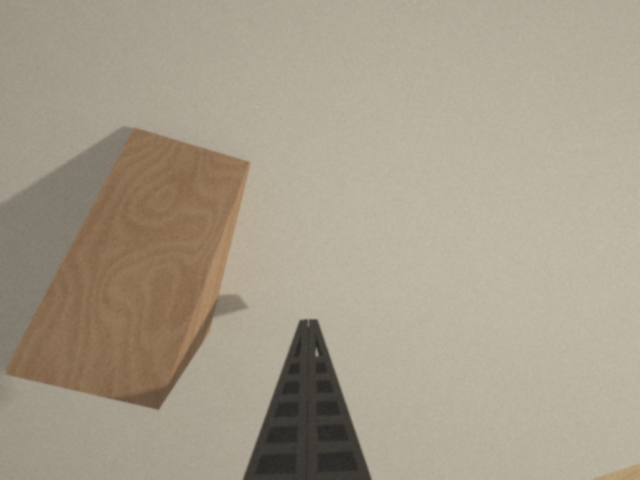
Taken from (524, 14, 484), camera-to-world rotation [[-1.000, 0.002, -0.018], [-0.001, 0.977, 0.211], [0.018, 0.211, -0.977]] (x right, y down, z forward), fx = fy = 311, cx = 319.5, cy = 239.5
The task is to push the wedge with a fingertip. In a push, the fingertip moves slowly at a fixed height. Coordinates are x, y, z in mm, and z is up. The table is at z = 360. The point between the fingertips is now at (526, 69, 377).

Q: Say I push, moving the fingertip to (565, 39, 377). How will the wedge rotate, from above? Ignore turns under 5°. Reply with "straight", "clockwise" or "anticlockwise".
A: anticlockwise

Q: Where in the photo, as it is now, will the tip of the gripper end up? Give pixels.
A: (195, 245)

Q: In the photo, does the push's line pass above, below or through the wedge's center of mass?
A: Above it
